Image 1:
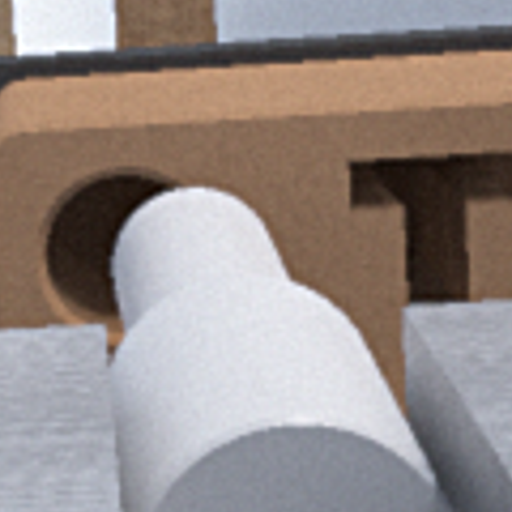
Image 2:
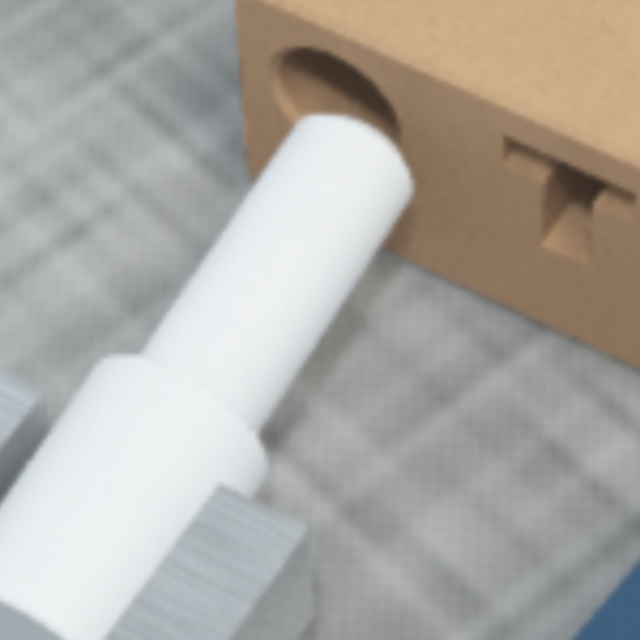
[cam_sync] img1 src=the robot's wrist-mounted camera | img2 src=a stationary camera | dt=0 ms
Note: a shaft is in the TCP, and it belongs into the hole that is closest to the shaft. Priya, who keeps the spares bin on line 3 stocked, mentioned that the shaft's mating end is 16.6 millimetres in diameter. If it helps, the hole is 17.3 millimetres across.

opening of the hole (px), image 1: (126, 256)
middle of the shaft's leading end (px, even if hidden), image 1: (191, 260)
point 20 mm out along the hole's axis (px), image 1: (132, 299)
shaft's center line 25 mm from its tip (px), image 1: (217, 338)
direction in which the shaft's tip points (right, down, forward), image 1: [-0.03, -0.21, 0.98]
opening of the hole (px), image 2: (334, 105)
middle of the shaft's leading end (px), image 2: (361, 150)
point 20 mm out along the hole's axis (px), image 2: (247, 214)
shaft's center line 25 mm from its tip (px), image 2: (259, 303)
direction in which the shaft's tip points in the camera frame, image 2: [0.51, -0.72, 0.47]
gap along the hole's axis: 5 mm
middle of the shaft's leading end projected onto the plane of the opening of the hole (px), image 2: (380, 125)
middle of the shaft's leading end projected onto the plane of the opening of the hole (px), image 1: (189, 251)

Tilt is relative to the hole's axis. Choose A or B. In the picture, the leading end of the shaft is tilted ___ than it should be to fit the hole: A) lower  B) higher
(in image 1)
B

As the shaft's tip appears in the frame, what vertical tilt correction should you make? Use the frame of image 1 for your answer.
Tip tilted down

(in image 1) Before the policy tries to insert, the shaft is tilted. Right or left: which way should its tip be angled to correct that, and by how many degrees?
Right, 2 degrees

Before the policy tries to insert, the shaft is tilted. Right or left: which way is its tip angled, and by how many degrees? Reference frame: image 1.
Left, 2 degrees

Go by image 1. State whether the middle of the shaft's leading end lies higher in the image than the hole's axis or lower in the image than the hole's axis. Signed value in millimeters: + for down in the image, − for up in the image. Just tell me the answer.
-1

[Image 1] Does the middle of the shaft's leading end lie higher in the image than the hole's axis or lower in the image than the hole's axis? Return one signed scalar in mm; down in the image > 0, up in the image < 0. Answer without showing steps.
-1

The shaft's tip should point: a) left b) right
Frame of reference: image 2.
b

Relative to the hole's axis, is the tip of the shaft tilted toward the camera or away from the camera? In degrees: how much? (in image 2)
toward, 3 degrees

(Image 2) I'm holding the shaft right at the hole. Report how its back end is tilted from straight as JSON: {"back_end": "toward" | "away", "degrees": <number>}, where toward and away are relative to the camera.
{"back_end": "away", "degrees": 3}

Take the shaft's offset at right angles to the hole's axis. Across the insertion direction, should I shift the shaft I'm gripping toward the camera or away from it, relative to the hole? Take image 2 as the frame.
I should shift it away from the camera.

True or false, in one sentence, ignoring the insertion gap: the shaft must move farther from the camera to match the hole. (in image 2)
True, it must move farther from the camera.
